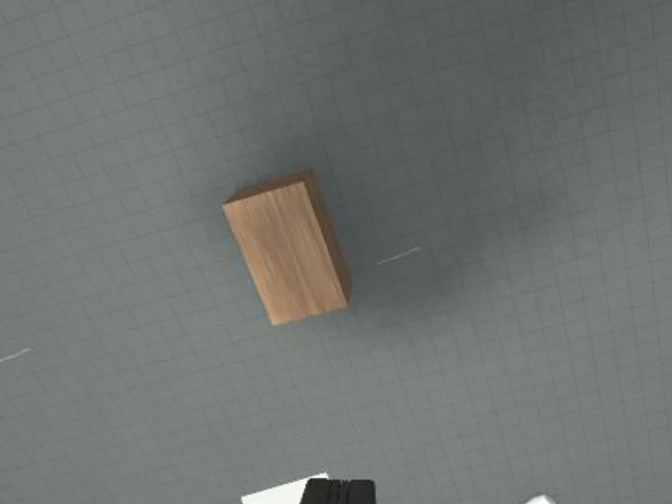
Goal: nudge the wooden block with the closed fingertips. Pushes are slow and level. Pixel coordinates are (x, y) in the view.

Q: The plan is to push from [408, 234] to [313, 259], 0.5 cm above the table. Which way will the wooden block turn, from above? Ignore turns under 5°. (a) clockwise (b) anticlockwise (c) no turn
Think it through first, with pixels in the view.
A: In the view, it goes mostly left.
The center of mass is at [292, 247]. Projected to the push's height, it's at [295, 241].
The push's line passes below the center of mass.
Pushing left, below the center of mass, turns it clockwise.
Answer: a
